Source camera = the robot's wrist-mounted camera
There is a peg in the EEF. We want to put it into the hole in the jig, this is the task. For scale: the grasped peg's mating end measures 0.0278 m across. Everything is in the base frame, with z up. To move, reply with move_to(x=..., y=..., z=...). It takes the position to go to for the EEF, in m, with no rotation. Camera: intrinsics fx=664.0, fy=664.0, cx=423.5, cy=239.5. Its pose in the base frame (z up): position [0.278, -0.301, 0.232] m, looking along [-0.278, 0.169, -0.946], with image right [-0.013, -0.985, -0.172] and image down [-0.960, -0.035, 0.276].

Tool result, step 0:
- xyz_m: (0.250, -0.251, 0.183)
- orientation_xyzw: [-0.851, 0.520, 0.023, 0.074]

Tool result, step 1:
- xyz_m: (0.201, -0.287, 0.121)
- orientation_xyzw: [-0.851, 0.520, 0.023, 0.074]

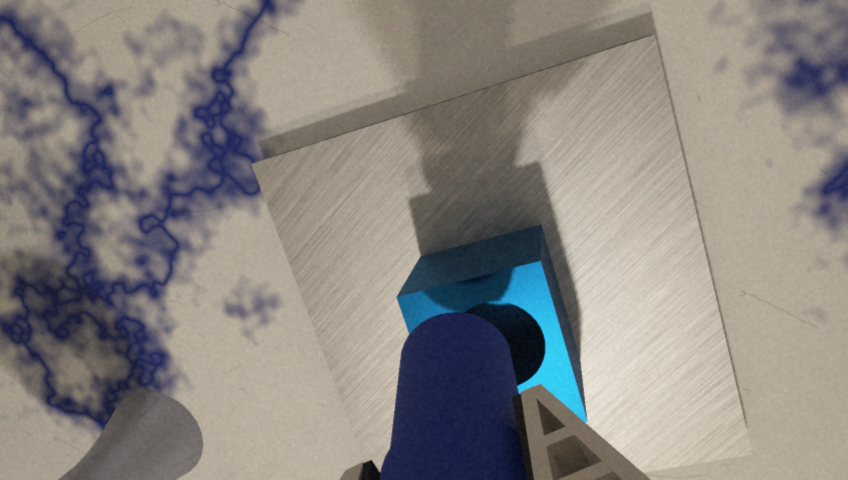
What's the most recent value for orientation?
[-0.851, 0.520, 0.023, 0.074]
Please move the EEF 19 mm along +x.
move_to(x=0.220, y=-0.287, z=0.121)
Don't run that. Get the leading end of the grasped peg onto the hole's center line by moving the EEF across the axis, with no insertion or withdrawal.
move_to(x=0.192, y=-0.296, z=0.121)
